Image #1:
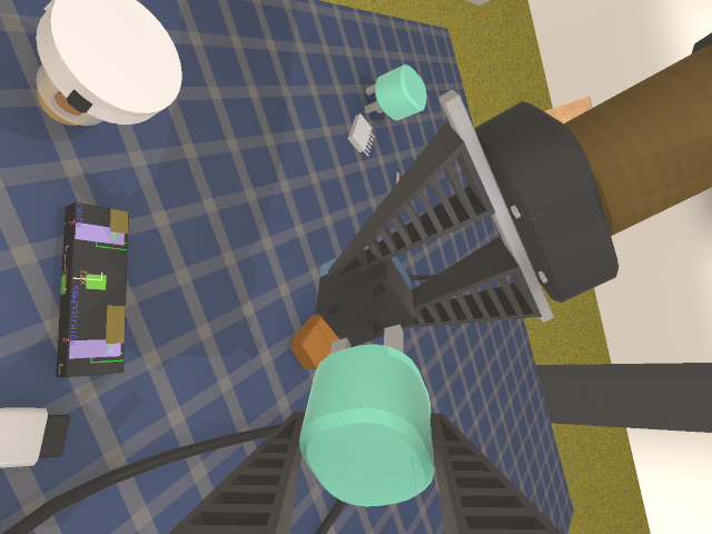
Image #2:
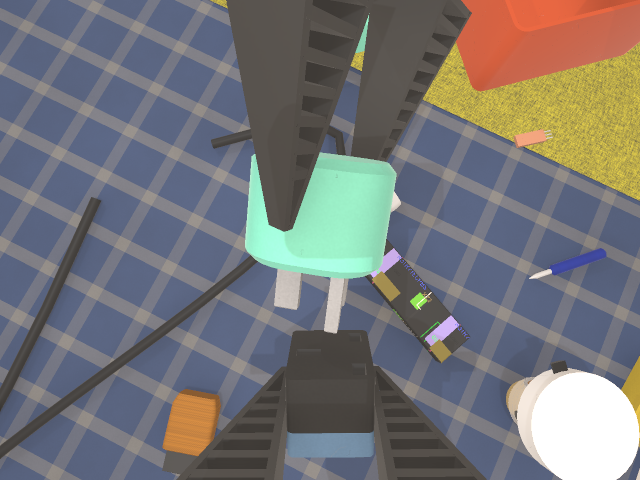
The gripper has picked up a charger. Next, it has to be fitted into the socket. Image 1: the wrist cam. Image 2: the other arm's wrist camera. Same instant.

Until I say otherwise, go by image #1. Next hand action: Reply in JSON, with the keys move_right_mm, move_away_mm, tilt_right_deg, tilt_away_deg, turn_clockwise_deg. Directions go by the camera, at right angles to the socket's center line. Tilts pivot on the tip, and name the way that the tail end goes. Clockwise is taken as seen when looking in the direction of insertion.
{"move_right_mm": -4.3, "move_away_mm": -6.0, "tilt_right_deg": 4, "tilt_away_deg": 6, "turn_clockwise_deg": -8}
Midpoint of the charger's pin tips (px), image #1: [375, 353]
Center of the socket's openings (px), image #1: [365, 315]
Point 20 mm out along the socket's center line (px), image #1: [364, 350]
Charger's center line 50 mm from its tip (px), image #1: [366, 461]
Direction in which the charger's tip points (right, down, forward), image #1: [0.08, -0.50, 0.86]
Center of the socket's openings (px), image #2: [329, 352]
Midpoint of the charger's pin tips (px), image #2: [308, 310]
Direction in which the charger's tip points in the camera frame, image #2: [-0.12, 0.96, 0.24]
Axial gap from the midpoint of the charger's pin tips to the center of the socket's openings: 16 mm
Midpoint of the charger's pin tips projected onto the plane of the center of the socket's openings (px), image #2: [309, 353]
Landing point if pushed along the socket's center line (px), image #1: [375, 325]

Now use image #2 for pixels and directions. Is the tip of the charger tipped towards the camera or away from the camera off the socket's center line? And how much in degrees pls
0 degrees
